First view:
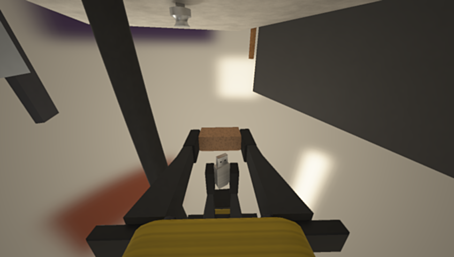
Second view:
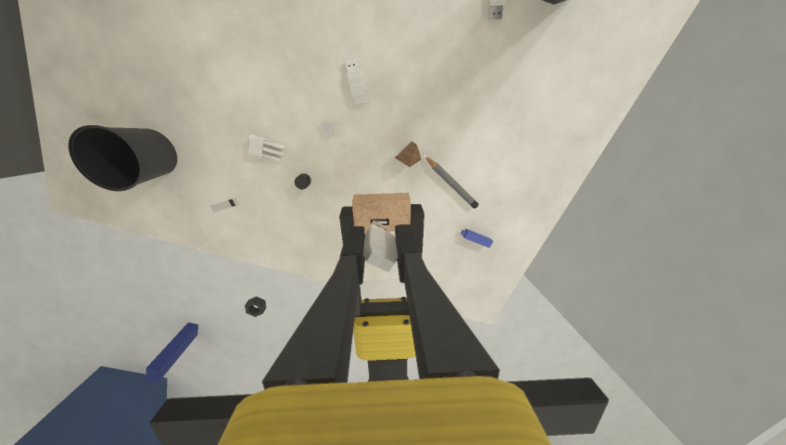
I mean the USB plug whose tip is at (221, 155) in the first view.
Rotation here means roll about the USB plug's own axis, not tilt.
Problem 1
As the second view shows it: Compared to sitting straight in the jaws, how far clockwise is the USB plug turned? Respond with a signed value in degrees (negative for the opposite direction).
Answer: +31
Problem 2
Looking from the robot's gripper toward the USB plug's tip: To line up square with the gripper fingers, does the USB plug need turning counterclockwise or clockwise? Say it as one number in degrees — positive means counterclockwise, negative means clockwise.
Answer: +31
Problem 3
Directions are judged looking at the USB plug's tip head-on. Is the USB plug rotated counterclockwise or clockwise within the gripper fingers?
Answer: counterclockwise
